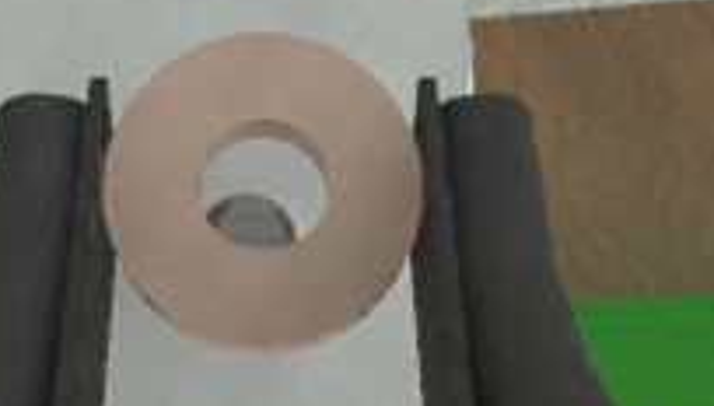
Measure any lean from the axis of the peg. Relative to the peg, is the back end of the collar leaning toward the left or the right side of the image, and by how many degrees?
Toward the left side, 8 degrees
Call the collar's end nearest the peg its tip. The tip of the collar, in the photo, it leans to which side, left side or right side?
right
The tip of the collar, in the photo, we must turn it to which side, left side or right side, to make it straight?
left
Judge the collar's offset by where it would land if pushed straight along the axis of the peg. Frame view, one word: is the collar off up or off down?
up
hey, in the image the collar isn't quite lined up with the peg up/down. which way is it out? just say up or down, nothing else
up
